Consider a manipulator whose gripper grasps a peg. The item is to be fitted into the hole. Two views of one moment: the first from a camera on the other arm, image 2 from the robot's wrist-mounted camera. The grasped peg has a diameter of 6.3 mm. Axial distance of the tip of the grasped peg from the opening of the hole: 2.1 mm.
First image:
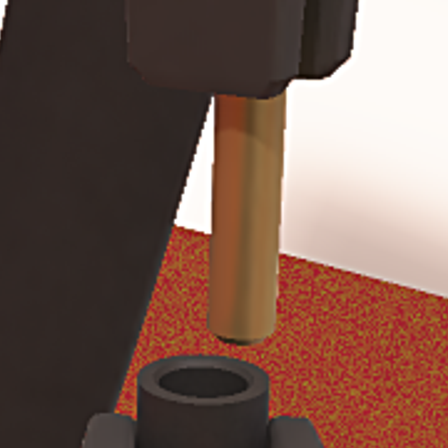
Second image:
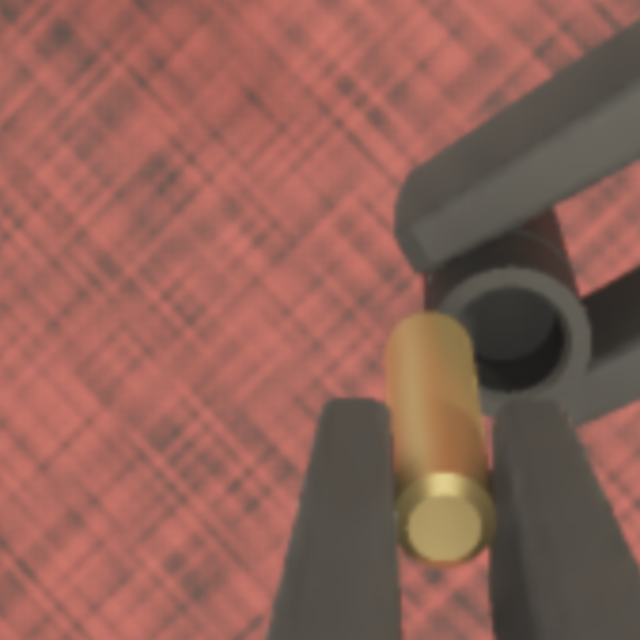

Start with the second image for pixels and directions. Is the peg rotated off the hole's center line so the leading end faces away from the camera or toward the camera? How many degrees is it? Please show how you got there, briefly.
If it were straight, the peg would be seen about 21° from end-on
It's seen about 21° from end-on
Its back end leans 21 - 21 = 0°
Final answer: 0°

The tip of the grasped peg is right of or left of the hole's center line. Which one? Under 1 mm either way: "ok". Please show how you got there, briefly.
Leading end at (428, 348), hole at (509, 344)
Gap along the axis ≈ 2.1 mm
Pushed straight in, it lands at (427, 338)
Its miss has a component of 80.7 px left
Scale that way ≈ 13.7 px/mm
Offset = 80.7 / 13.7 = 5.9 mm
Final answer: Left

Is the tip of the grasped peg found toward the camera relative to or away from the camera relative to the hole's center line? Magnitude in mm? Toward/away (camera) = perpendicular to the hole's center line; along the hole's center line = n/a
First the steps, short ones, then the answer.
The second image: leading end at (428, 348), hole at (509, 344)
The first image: leading end at (240, 337), hole at (203, 378)
Let g be the gap along the axis, d the offset away from the second image's camera, and s the offset to the right in the second image
s ≈ -5.9 mm
In the second image it looks -0.8 mm out along the axis: 0.36 g + 0.93 d + 0.05 s = -0.8
In the first image it looks 3.9 mm out along the axis: 0.93 g + 0.12 d - 0.36 s = 3.9
Solving: g = 2.1 mm, d = -1.3 mm
Final answer: Toward, 1.3 mm
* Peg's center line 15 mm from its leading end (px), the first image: (247, 178)
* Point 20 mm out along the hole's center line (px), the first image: (210, 158)
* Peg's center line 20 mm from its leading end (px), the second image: (438, 459)
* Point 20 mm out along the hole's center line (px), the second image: (530, 453)
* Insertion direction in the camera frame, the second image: [0.02, -0.35, 0.94]
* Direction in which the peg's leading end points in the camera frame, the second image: [0.02, -0.35, 0.94]
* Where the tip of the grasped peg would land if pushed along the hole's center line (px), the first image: (239, 358)

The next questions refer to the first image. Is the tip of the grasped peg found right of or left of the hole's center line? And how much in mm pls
Right, 3.2 mm

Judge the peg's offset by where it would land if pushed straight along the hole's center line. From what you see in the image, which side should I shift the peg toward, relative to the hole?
The left
